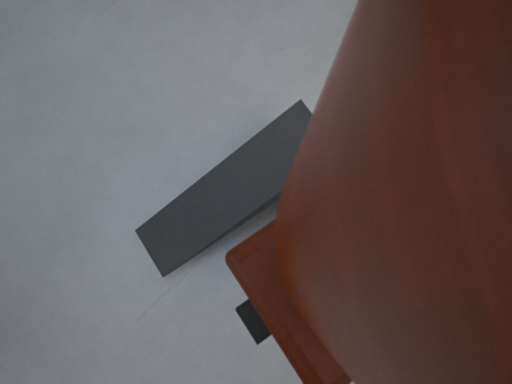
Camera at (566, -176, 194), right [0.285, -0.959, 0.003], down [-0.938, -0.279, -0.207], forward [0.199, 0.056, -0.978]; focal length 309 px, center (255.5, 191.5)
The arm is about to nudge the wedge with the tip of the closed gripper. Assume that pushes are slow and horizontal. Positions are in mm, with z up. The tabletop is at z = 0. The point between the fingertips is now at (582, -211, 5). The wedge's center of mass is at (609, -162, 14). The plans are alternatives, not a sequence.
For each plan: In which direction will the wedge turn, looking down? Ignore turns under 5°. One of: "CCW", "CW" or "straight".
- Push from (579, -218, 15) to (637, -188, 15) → CCW
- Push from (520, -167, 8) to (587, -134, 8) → CW
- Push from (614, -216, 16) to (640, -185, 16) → CCW
